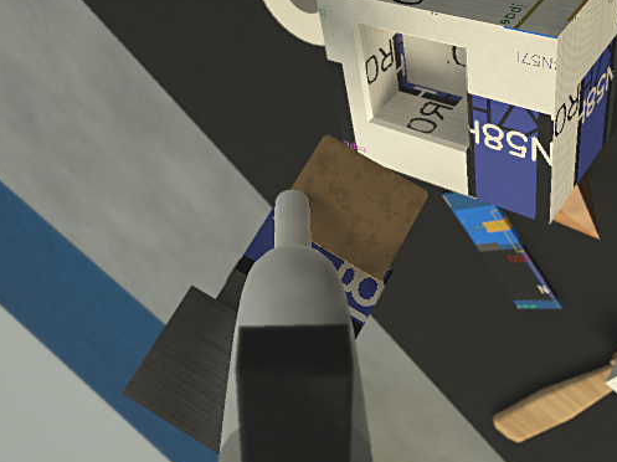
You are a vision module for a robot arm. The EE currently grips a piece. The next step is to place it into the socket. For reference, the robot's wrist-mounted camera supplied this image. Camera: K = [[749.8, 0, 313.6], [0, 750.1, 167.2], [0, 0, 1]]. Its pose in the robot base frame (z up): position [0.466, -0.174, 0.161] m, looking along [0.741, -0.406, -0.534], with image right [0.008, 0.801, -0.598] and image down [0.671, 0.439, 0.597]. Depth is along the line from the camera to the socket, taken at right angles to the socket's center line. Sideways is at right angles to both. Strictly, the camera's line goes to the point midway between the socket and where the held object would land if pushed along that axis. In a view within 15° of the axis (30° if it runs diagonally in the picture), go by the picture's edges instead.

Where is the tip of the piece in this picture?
(368,180)
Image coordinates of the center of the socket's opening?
(412,88)
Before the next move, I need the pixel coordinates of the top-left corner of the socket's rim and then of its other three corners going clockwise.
(356,26), (461,50), (467,149), (370,119)
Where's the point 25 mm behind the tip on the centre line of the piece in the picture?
(305,287)
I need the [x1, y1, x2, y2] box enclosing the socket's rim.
[356, 26, 467, 149]
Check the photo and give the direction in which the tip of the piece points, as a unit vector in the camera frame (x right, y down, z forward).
[0.50, -0.80, 0.33]
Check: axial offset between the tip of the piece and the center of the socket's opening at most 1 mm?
no
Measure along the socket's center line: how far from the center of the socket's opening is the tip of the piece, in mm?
24.1 mm
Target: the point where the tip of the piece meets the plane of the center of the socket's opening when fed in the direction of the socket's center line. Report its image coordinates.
(430,113)
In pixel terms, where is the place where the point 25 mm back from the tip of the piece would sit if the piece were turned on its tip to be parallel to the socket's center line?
(291,264)
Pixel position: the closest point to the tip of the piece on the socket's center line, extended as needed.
(347,154)
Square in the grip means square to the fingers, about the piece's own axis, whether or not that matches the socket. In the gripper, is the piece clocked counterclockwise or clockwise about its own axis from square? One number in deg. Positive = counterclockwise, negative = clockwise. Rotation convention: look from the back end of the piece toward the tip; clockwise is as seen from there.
-28.2
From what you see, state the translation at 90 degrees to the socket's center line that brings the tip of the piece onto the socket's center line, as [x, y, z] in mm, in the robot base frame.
[-4.4, -5.2, 0.0]
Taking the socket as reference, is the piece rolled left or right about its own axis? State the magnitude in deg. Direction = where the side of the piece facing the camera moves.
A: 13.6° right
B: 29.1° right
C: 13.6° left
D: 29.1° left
B
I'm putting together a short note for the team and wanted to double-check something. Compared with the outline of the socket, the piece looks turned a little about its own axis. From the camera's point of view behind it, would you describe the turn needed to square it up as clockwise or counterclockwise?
Counterclockwise
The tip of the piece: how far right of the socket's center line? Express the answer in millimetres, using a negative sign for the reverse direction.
6.6
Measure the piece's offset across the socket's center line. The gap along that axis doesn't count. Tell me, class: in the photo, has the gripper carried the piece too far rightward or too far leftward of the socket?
It has carried it too far rightward.
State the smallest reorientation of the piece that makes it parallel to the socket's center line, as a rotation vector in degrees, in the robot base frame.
[5, -17, 0]
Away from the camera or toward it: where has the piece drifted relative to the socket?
Away from it
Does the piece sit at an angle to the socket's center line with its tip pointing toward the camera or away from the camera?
toward
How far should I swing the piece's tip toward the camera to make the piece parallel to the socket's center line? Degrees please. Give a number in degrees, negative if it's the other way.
-13.2
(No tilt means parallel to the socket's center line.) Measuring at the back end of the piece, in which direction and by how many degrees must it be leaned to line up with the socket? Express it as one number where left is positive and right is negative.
+11.9°
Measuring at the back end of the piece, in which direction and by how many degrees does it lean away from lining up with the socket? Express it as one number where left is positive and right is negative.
-11.9°
